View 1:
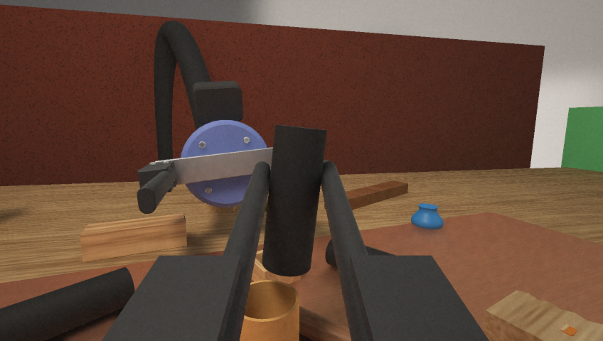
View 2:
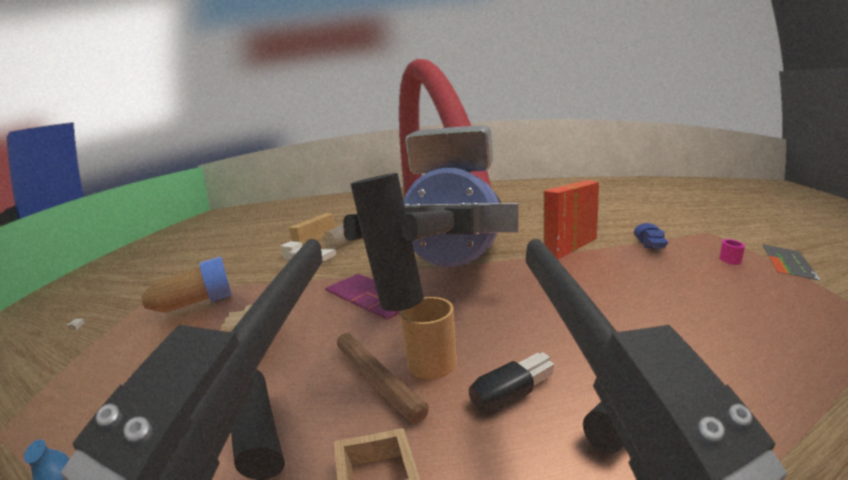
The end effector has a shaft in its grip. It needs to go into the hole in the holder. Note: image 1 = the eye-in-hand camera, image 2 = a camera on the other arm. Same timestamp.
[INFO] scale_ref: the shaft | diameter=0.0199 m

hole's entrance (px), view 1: (265, 298)
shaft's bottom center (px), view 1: (286, 263)
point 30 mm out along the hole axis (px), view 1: (264, 222)
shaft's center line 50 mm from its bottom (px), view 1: (299, 140)
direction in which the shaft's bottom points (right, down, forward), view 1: [-0.11, 0.99, 0.14]
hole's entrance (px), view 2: (426, 309)
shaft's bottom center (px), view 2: (402, 300)
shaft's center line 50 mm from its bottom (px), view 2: (376, 190)
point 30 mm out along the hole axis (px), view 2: (420, 250)
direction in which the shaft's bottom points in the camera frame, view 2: [0.19, 0.94, 0.27]
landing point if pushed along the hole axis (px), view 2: (404, 318)
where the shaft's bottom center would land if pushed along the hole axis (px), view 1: (286, 284)

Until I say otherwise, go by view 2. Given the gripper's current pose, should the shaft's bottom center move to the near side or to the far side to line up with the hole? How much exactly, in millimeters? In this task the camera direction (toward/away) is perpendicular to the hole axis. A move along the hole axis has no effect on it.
far side, 5.6 mm

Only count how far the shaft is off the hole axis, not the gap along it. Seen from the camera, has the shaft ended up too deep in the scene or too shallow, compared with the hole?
Too shallow

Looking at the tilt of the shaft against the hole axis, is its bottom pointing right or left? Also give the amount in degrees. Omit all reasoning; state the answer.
right, 5.4 degrees

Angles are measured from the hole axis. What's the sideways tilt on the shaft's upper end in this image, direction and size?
Left, 5.4°

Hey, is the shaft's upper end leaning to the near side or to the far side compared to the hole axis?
far side

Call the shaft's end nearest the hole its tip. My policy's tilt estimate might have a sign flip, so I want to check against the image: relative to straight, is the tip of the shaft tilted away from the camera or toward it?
The tip is tilted toward the camera.

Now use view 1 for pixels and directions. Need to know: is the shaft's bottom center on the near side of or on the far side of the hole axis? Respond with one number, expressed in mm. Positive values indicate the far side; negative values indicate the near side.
8.8
